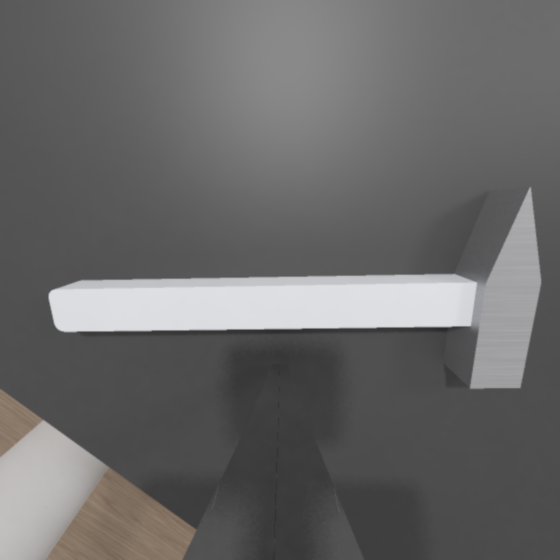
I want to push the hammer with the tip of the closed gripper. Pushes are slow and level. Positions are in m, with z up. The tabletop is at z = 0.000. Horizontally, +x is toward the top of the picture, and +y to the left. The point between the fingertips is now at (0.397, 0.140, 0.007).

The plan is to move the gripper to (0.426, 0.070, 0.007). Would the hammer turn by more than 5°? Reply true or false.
true

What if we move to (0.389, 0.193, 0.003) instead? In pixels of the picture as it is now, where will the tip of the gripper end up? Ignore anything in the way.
(180, 376)

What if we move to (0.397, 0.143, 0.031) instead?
(273, 398)
